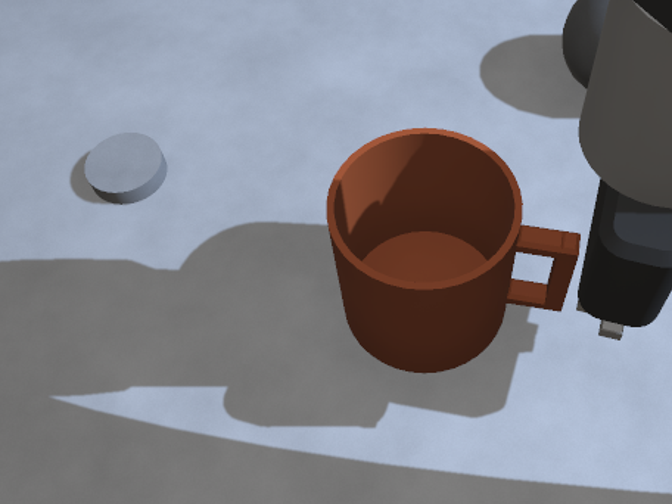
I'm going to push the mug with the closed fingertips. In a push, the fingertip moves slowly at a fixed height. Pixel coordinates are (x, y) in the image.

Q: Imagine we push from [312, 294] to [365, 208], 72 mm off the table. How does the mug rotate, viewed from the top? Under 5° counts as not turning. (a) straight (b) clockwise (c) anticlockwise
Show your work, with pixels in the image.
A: In the image, it goes mostly up.
The center of mass is at [435, 264]. Projected to the push's height, it's at [436, 226].
The push's line passes left of the center of mass.
Pushing up, left of the center of mass, turns it clockwise.
Answer: b
